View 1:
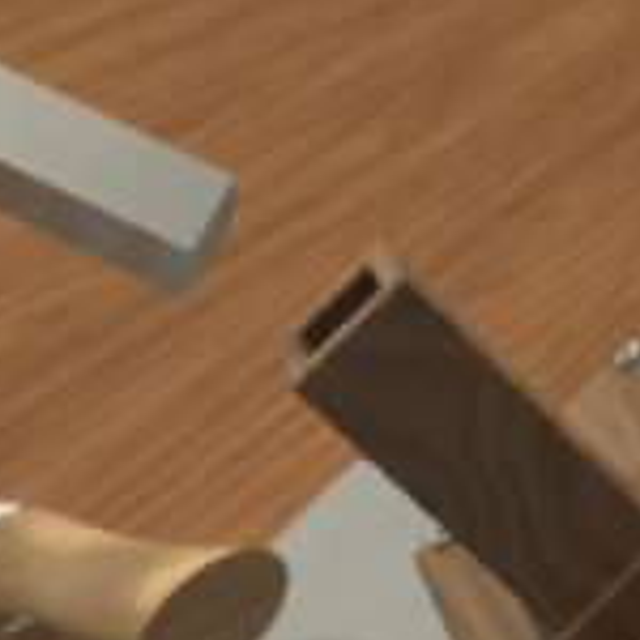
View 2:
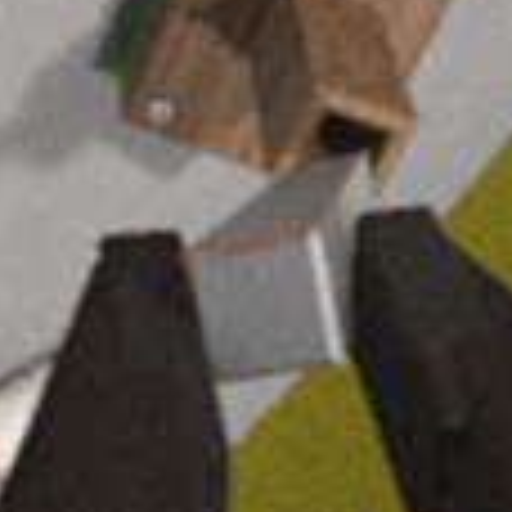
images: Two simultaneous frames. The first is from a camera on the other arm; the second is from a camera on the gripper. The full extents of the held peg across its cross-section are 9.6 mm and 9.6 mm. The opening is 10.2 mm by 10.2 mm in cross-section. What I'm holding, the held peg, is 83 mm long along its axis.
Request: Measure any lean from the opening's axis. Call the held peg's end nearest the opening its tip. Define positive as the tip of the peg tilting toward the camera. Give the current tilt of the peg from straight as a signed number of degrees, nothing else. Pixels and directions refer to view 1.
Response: 22
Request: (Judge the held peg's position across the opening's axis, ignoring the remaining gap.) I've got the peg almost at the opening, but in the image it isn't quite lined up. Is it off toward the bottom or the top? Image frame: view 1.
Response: bottom
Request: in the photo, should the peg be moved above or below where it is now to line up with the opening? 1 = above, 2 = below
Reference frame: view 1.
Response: 1
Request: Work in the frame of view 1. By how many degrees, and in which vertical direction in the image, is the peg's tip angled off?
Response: 18° up
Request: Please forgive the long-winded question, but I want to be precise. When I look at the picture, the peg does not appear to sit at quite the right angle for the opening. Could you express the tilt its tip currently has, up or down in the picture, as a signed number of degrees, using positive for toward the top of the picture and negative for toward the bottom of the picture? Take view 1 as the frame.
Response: +18°
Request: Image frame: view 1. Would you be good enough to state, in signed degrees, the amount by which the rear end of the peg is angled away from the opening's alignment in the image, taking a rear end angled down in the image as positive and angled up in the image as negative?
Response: +18°
